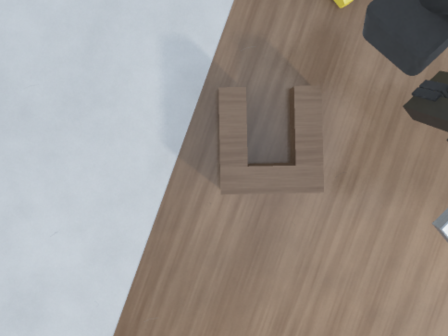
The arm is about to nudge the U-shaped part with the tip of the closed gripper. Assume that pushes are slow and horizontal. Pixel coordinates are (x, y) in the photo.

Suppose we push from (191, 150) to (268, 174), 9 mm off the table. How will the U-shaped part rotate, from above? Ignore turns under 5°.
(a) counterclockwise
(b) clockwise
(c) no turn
a
